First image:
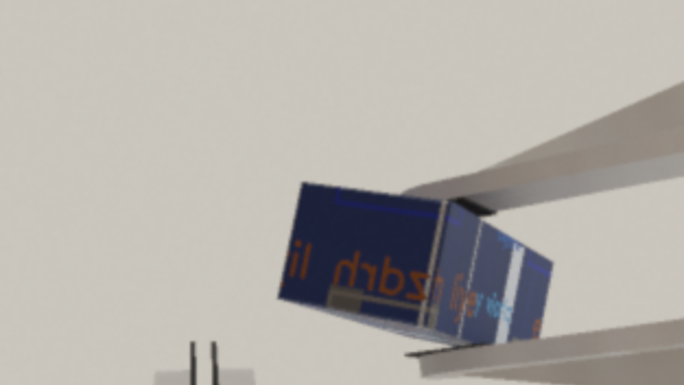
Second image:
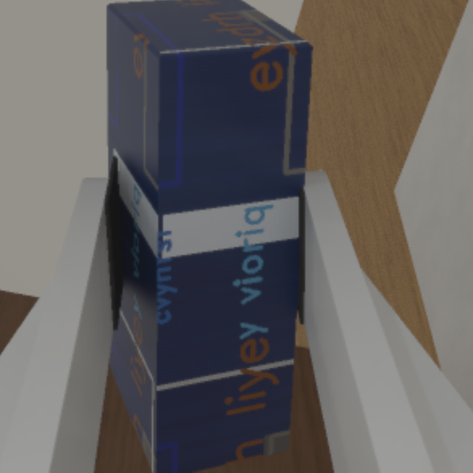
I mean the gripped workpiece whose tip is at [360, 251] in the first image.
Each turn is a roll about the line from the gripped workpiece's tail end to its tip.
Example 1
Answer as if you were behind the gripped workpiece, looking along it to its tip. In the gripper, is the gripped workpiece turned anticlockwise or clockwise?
Anticlockwise
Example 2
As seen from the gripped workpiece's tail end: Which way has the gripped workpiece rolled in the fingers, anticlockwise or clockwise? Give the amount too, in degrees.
18.5 degrees anticlockwise
